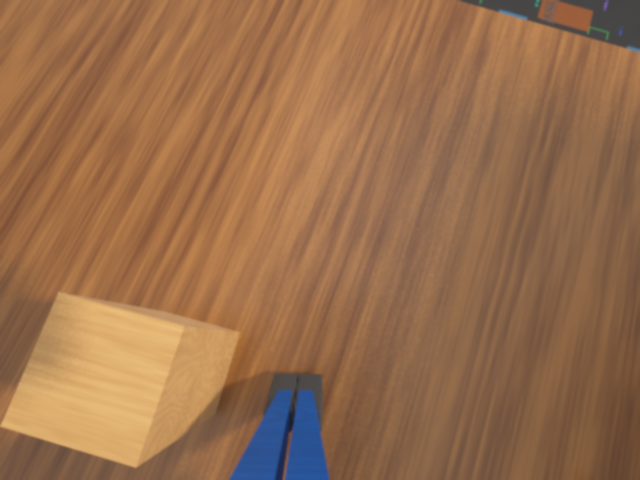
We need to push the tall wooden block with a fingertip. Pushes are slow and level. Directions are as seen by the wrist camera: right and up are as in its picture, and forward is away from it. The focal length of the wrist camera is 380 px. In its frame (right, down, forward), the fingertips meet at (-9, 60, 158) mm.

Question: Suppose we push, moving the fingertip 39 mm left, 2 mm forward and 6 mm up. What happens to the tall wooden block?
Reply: It slides along with almost no turn.

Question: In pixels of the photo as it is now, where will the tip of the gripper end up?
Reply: (205, 366)

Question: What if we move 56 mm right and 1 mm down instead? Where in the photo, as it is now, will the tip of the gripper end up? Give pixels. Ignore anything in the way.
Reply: (433, 384)

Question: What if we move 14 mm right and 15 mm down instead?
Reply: (332, 418)
